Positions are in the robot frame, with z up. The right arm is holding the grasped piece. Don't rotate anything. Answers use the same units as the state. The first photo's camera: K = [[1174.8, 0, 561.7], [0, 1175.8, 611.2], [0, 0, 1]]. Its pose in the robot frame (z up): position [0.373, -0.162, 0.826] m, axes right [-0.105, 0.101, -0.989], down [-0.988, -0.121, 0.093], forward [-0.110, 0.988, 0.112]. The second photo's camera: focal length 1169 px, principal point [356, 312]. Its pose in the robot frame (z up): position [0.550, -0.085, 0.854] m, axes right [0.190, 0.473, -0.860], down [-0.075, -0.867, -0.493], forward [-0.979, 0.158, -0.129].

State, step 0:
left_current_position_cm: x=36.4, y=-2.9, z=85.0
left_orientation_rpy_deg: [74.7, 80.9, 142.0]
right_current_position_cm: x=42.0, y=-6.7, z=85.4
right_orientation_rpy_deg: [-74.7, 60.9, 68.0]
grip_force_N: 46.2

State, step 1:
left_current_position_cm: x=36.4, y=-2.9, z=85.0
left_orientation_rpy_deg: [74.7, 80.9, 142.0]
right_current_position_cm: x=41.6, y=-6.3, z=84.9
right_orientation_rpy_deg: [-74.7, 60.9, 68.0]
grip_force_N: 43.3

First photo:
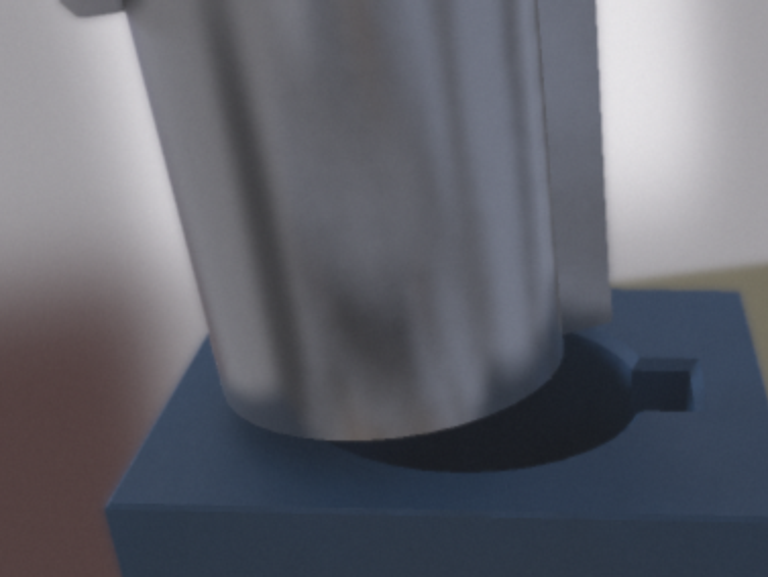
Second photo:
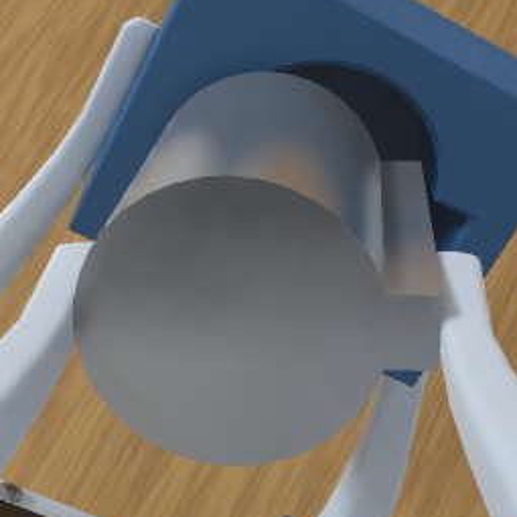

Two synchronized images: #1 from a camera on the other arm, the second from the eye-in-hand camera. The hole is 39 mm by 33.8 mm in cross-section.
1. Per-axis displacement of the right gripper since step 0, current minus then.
x=-0.4, y=0.4, z=-0.5
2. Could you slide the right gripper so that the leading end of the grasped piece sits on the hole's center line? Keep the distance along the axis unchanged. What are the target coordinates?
x=41.7, y=-6.0, z=84.2
